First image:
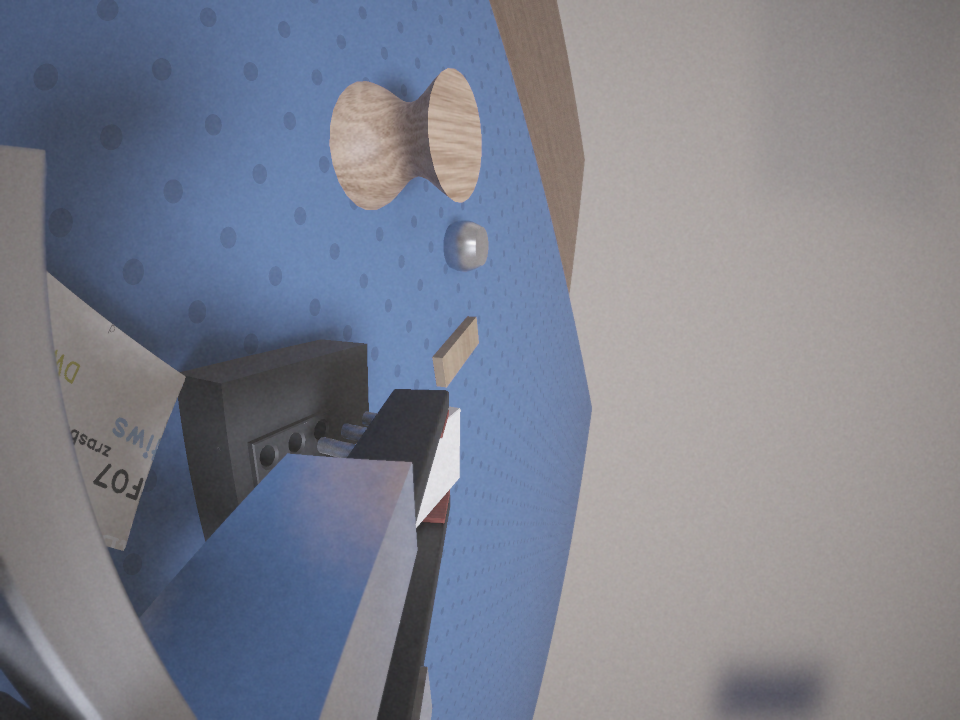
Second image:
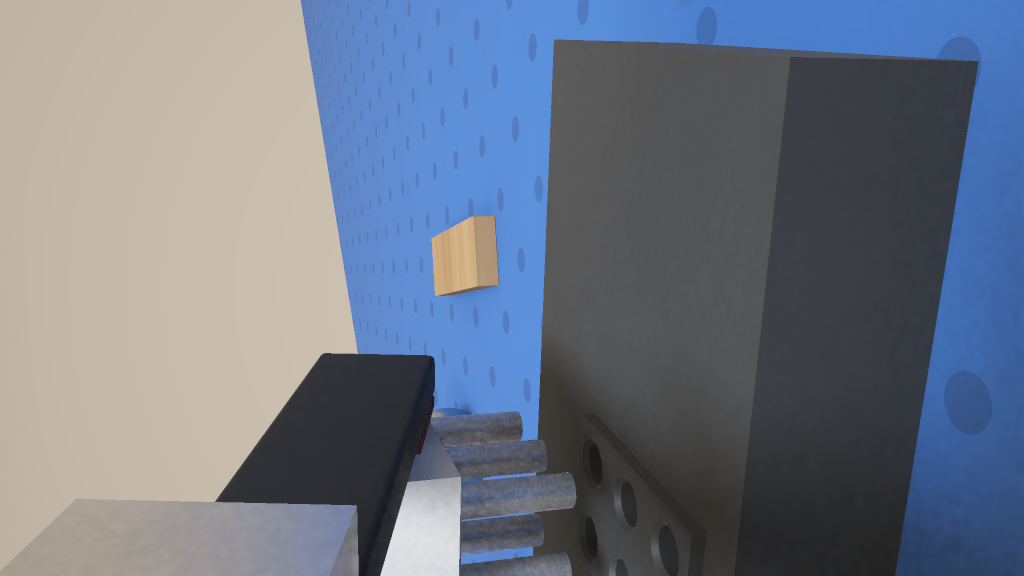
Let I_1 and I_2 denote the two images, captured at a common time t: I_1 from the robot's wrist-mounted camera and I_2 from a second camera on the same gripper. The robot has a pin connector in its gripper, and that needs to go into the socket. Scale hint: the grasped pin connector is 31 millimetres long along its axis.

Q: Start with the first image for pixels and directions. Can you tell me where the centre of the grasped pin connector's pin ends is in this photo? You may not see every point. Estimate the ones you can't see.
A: (346, 448)

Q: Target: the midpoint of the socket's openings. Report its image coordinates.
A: (299, 461)

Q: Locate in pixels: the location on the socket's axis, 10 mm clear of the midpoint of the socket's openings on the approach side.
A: (325, 468)

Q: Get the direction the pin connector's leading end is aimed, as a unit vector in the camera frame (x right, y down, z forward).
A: [-0.95, -0.11, 0.30]

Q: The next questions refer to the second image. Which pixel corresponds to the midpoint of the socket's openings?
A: (622, 543)

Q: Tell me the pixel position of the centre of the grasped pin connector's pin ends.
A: (540, 492)

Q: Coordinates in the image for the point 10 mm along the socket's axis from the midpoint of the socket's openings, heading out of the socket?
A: (552, 553)

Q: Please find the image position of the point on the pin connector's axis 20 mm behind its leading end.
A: (408, 506)

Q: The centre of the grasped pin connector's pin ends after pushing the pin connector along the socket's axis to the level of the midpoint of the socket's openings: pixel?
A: (580, 488)

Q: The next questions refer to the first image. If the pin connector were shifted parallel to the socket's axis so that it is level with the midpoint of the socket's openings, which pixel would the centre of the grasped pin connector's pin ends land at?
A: (330, 444)

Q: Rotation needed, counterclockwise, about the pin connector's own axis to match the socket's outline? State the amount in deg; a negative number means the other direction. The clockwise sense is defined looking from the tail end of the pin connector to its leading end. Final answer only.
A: -3

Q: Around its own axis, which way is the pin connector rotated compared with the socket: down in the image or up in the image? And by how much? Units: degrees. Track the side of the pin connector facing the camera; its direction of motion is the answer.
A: down, 3°

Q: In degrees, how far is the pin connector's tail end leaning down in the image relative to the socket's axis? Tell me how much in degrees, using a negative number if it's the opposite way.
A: 1

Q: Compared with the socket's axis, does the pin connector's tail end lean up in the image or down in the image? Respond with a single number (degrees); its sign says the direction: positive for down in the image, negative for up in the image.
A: 1

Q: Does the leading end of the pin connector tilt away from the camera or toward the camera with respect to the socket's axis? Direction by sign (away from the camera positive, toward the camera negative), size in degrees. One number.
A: -1

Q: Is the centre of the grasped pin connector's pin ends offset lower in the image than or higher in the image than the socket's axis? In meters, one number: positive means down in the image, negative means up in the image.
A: -0.008

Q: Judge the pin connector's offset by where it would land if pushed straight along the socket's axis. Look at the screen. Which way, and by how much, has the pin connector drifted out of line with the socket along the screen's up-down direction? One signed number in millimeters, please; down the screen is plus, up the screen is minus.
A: -8 mm

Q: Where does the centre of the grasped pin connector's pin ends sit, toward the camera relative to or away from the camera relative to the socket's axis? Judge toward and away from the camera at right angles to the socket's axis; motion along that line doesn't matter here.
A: away

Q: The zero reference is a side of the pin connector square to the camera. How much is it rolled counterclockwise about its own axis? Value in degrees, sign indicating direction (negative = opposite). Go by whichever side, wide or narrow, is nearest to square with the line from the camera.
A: 30
